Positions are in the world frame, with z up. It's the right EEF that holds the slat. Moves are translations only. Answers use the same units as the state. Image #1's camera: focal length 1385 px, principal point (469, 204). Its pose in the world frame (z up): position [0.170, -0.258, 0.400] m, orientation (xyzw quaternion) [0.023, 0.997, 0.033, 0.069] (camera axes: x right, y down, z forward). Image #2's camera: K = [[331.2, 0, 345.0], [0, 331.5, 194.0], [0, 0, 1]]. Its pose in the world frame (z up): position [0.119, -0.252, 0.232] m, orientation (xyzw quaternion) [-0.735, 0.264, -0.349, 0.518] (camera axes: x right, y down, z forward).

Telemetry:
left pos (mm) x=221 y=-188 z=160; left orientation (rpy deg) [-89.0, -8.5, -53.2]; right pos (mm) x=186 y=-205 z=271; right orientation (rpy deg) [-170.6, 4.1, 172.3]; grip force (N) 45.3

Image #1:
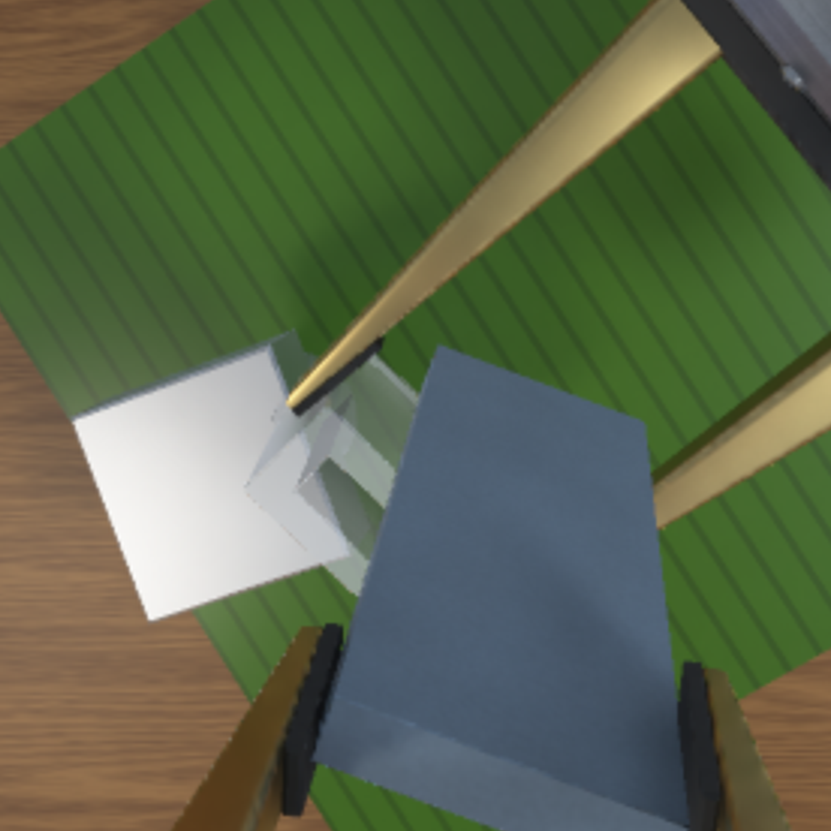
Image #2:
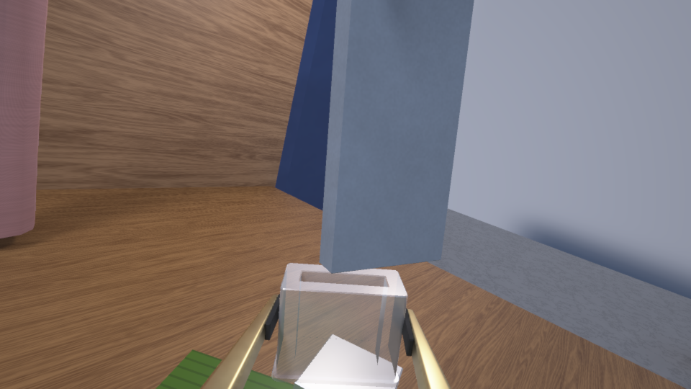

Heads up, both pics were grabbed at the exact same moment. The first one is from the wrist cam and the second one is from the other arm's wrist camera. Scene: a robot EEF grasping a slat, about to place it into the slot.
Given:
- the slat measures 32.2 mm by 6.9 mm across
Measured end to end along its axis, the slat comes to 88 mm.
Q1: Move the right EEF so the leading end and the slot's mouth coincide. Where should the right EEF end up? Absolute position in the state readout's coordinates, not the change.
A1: x=216 y=-176 z=243
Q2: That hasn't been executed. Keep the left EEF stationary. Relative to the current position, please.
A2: x=0 y=0 z=0
